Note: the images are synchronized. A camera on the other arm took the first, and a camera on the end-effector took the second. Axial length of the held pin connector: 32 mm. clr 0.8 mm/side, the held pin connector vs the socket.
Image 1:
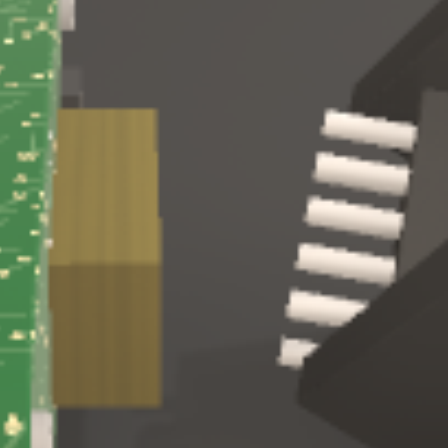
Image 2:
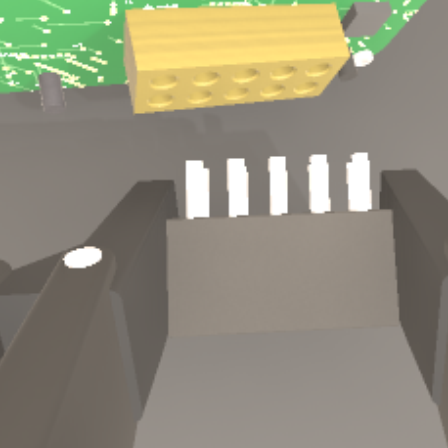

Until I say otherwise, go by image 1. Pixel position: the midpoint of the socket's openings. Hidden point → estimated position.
x=158, y=249

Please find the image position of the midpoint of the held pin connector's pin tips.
x=303, y=233

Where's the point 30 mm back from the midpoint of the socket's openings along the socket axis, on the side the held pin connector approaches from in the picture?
x=410, y=247

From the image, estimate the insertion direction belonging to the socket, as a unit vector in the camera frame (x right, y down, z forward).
[-1.00, 0.01, -0.04]

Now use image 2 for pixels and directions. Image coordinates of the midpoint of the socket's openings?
x=241, y=85

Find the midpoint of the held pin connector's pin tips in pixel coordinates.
x=277, y=162

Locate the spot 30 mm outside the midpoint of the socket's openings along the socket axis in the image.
x=275, y=225

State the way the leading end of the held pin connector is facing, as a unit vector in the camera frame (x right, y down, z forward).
[-0.05, -0.99, 0.12]

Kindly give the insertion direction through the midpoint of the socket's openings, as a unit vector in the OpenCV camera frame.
[-0.24, -0.95, 0.19]

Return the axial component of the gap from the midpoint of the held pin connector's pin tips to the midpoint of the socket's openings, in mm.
18 mm

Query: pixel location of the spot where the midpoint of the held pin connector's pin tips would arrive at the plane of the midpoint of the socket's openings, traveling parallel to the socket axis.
x=257, y=83

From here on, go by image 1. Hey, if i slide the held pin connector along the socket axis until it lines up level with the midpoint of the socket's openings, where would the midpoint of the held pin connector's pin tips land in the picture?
x=157, y=234

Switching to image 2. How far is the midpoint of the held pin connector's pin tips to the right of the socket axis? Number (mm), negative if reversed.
+3

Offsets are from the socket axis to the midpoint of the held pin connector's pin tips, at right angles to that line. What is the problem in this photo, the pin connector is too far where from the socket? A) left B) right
B

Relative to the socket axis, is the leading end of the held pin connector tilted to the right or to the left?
right

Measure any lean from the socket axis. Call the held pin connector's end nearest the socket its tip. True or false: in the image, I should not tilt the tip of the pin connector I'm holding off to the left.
False

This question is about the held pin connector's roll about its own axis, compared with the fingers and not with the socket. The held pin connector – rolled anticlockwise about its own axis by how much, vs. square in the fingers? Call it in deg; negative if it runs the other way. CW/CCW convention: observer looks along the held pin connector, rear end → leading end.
0

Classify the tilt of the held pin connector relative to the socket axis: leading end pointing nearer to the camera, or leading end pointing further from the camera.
nearer

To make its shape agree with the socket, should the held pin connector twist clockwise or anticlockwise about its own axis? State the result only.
clockwise

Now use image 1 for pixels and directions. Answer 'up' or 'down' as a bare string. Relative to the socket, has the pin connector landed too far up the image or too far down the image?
up
